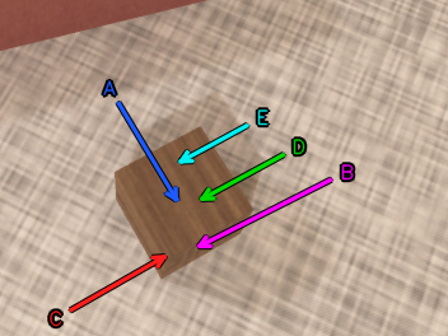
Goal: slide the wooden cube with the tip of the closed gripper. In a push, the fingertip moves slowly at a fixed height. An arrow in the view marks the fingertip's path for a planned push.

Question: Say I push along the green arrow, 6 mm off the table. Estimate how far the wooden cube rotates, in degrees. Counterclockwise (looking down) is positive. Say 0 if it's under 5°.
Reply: 0
